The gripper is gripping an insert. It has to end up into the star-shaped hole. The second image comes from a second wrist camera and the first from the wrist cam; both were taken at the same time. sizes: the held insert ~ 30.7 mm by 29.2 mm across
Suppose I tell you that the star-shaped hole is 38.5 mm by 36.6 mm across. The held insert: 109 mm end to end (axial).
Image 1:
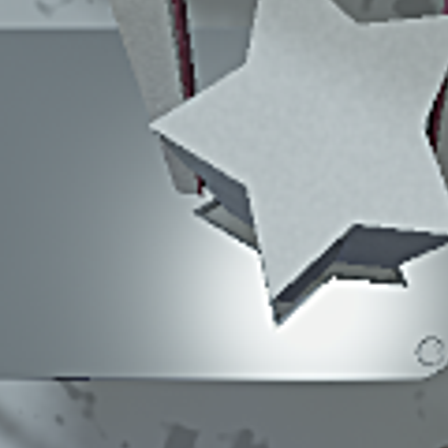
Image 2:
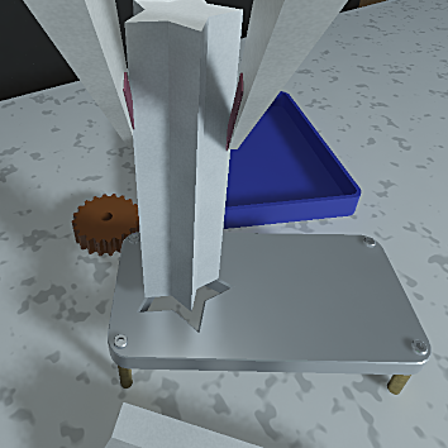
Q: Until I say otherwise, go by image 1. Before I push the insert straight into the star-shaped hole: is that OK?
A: Yes. It's lined up and straight, so push it straight in.
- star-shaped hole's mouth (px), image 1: (312, 212)
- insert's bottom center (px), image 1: (319, 212)
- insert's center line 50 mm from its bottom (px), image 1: (321, 186)
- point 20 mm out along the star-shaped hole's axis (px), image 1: (312, 204)
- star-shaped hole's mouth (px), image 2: (181, 285)
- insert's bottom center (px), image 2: (178, 277)
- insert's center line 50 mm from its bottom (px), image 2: (179, 184)
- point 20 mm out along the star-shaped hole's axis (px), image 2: (182, 253)
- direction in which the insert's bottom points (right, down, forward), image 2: [0.00, 0.81, 0.58]
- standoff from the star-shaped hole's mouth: 4.7 mm
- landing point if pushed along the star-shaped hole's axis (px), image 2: (178, 284)
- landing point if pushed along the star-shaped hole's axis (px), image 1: (319, 214)
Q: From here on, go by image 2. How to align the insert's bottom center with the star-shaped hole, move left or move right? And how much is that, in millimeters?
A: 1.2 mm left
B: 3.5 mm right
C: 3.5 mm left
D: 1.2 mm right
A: D
